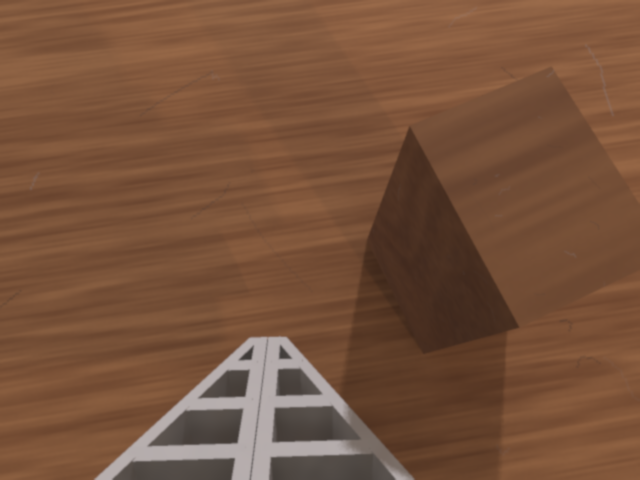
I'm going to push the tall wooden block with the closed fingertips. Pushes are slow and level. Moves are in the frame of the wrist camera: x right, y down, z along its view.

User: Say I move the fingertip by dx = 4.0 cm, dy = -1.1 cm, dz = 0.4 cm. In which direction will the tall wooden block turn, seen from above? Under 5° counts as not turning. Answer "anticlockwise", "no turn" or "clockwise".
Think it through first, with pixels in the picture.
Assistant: The push goes from (268, 344) to (438, 292).
In the picture, it goes mostly right.
The center of mass is at (471, 244). Projected to the push's height, it's at (445, 268).
The push's line passes below the center of mass.
Pushing right, below the center of mass, turns it counterclockwise.
Answer: anticlockwise

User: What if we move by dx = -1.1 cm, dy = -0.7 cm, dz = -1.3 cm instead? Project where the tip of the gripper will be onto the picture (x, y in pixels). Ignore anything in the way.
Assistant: (208, 323)
